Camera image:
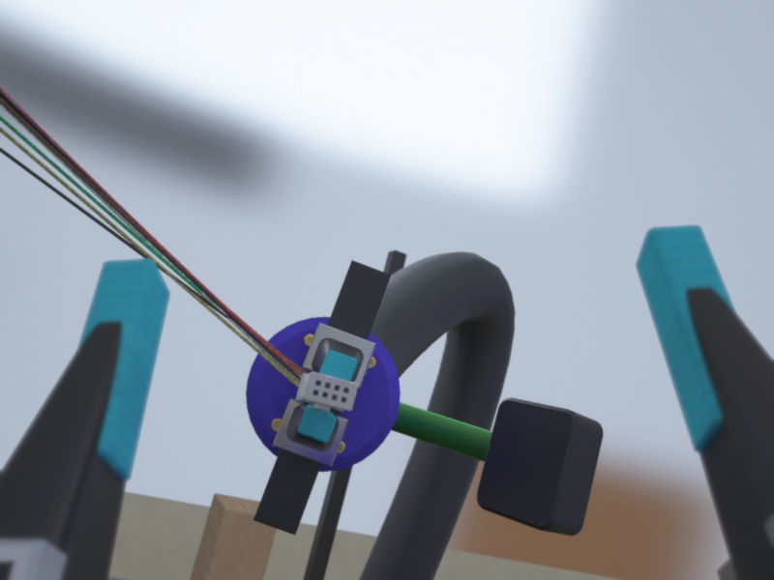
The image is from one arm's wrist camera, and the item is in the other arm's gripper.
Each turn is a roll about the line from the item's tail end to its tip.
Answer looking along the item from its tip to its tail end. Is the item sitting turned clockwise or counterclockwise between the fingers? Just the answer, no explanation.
counterclockwise
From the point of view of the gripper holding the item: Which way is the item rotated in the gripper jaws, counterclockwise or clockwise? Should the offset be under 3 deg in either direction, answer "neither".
clockwise
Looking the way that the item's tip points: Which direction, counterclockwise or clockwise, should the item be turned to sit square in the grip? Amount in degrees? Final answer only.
5.6 deg counterclockwise
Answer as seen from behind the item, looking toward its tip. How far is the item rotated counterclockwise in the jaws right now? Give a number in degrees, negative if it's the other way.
-5.6
